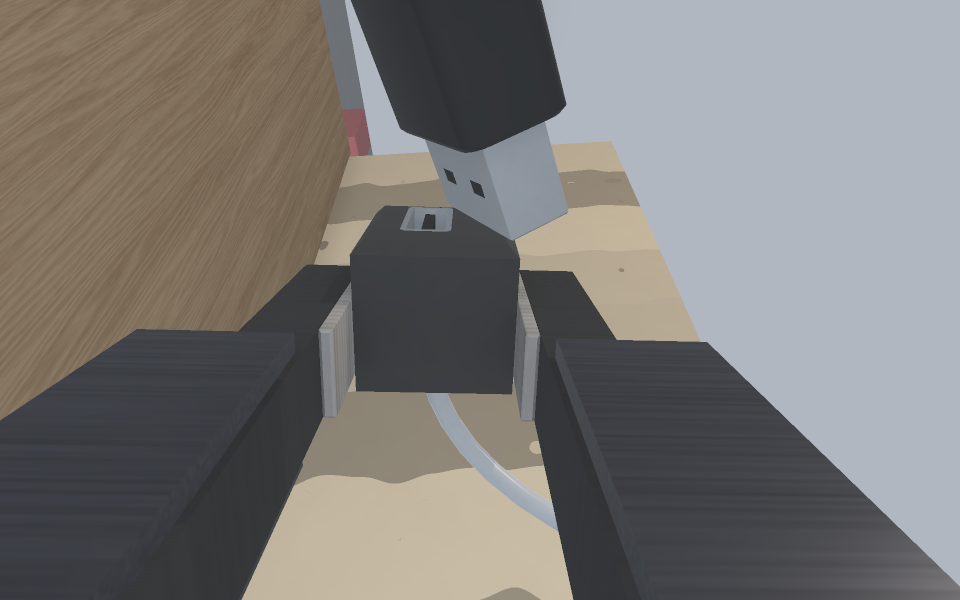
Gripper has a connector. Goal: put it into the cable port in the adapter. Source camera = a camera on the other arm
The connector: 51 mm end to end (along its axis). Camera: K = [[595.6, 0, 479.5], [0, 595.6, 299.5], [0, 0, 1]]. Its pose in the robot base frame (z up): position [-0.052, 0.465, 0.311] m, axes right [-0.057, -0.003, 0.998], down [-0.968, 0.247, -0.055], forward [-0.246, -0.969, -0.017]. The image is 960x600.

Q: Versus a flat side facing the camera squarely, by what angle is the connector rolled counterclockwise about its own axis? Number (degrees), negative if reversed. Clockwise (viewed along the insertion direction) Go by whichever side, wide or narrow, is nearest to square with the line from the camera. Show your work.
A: Across its tip, its midline runs from [476, 222] to [529, 196]
Square to the camera, that would run from [474, 218] to [532, 199]
So it's rolled about 21° counterclockwise
Final answer: 21
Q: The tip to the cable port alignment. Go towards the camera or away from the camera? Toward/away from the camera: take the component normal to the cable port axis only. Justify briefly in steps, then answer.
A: Tip at [503, 209], cable port at [428, 218]
Gap along the axis ≈ 13.6 mm
Pushed straight in, it lands at [498, 312]
Its miss has a component of 87.2 px towards the camera
Scale that way ≈ 1.68 px/mm
Offset = 87.2 / 1.68 = 51.9 mm
Final answer: Away
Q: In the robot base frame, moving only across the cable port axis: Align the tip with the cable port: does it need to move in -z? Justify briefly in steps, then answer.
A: Move right ≈ -11.5 mm, along [-0.09, -0.04, 1.00]
Move away from the camera ≈ 51.9 mm, along [0.12, -0.99, -0.03]
z: -11.5 × 1.0 + 51.9 × -0.03 = -13.1 mm
Final answer: Yes
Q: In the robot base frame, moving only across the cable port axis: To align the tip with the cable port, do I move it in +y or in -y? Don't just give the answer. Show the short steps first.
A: Move right ≈ -11.5 mm, along [-0.09, -0.04, 1.00]
Move away from the camera ≈ 51.9 mm, along [0.12, -0.99, -0.03]
y: -11.5 × -0.04 + 51.9 × -0.99 = -50.9 mm
Final answer: -y
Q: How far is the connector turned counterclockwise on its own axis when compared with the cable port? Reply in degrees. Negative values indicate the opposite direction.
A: 23
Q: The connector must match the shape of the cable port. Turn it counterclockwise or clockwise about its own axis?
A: Clockwise
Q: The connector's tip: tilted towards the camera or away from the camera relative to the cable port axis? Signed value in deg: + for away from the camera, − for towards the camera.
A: 9
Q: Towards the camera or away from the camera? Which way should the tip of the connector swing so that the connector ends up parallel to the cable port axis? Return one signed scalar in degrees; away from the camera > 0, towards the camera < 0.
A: -9
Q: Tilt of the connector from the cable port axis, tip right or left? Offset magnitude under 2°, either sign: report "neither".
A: Right
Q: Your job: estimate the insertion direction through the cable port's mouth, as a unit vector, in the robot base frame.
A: [-0.99, -0.12, -0.09]
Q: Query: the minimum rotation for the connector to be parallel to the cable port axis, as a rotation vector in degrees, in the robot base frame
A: [3, -20, -9]
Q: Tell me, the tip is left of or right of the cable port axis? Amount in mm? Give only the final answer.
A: Right, 11.5 mm
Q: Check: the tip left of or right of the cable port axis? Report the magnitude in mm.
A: Right, 11.5 mm
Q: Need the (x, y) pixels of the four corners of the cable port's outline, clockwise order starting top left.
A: [413, 208], [448, 209], [445, 230], [405, 229]
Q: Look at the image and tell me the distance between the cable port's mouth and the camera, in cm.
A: 12.7 cm
